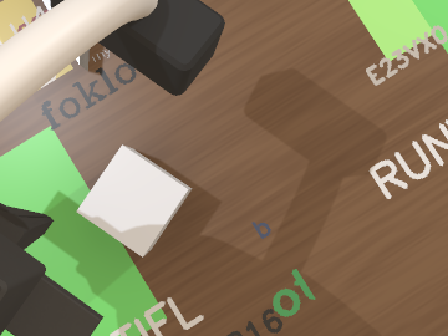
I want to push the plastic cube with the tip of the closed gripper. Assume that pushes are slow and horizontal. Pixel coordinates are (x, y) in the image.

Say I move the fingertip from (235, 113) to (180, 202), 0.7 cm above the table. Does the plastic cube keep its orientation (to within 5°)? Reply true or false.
false
